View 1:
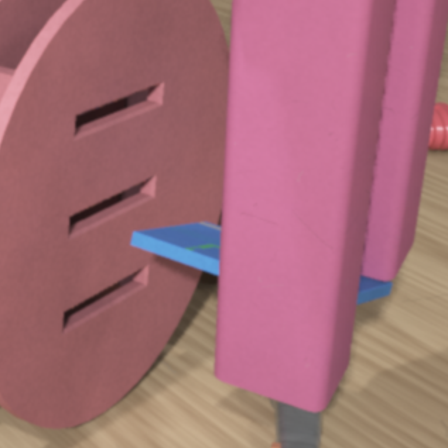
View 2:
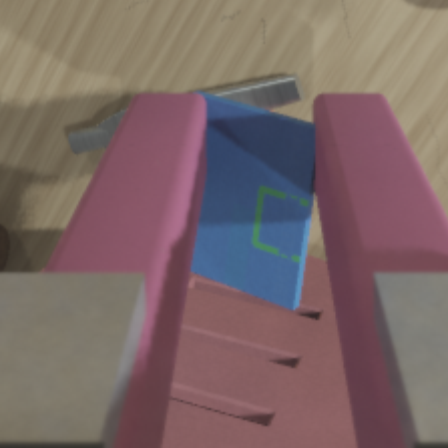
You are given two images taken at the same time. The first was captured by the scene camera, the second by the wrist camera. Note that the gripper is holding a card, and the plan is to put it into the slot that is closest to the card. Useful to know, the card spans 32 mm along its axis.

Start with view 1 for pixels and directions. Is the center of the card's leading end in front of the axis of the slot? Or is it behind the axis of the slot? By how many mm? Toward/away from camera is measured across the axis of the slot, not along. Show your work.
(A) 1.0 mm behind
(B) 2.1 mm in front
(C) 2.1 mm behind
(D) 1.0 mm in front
View 1: leading end at (168, 232), slot at (113, 206)
View 2: leading end at (234, 285), slot at (226, 342)
Let g be the gap along the axis, d the offset away from view 1's camera, and s the offset downward in view 1
s ≈ 1.6 mm
In view 1 it looks 9.3 mm out along the axis: 0.88 g + 0.48 d = 9.3
In view 2 it looks 0.2 mm across the axis (right is positive): -0.78 d + 0.63 s = 0.2
Solving: g = 10.0 mm, d = 1.0 mm
=> A
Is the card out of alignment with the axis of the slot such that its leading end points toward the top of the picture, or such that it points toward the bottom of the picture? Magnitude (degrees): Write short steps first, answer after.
Leading end at (168, 232)
30 mm back along its center line: (349, 293)
If it were straight, that would be at (351, 284)
The difference has a component of 9.1 px toward the bottom of the picture
At about 6.92 px/mm, that's 9.1 / 6.92 = 1.3 mm
Its rear end leans asin(1.3 / 30) = 2° that way, so its leading end points toward the top of the picture
=> up, 2°
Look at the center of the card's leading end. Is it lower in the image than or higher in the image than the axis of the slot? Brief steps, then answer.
Leading end at (168, 232), slot at (113, 206)
Gap along the axis ≈ 10.0 mm
Pushed straight in, it lands at (114, 216)
Its miss has a component of 9.7 px toward the bottom of the picture
Scale that way ≈ 6.19 px/mm
Offset = 9.7 / 6.19 = 1.6 mm
=> lower
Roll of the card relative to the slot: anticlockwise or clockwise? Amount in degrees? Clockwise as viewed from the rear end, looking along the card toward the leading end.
clockwise, 13°
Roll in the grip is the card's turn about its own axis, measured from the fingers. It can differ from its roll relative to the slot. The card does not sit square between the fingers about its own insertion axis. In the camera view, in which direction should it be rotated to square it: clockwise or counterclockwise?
Counterclockwise
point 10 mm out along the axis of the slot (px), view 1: (168, 221)
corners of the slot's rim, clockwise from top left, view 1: (71, 218), (154, 178), (153, 195), (69, 236)
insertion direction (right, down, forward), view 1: [-0.77, -0.23, 0.59]
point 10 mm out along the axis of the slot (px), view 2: (232, 291)
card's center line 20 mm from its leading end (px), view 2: (247, 176)
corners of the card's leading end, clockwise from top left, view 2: (172, 265), (179, 261), (298, 306), (293, 311)
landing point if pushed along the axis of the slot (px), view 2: (228, 336)
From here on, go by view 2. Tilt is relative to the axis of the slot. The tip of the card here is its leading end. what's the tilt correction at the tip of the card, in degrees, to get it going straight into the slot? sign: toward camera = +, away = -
-3°
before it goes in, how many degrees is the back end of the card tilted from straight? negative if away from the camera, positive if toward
-3°
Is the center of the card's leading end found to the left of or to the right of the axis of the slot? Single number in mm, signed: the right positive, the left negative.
0.2
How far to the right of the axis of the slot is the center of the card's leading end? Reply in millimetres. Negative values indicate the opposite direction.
0.2
